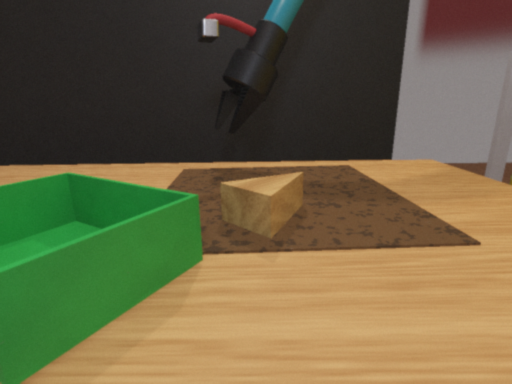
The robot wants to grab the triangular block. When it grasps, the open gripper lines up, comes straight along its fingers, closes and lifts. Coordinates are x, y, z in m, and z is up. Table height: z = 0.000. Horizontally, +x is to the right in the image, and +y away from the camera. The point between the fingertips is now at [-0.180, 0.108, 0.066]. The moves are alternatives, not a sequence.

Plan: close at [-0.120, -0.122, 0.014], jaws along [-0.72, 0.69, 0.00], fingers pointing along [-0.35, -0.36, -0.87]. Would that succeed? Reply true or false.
true

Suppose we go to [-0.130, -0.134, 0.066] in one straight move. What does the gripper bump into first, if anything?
Nothing

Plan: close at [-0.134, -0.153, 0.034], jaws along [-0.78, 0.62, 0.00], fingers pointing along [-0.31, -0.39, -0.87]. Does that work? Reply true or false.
true

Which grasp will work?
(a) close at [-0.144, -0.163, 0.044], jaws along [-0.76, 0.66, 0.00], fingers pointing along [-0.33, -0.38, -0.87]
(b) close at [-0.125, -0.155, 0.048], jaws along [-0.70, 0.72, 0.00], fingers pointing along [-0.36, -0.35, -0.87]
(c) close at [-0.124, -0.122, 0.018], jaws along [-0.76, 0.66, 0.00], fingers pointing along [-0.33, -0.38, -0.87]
(c)

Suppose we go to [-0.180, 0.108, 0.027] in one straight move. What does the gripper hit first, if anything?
Nothing

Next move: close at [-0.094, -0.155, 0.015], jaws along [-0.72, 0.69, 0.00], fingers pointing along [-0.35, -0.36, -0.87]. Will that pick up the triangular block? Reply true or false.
false

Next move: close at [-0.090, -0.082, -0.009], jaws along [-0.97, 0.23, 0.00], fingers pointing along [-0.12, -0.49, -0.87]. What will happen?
A finger hits the table on the way in.

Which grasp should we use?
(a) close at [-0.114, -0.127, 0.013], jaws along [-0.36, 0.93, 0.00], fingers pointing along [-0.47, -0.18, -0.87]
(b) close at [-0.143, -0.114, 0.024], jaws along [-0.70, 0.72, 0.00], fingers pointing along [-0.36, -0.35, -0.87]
(a)

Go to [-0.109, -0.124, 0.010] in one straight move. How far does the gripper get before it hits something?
About 0.174 m

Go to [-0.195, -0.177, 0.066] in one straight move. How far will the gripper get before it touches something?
All the way
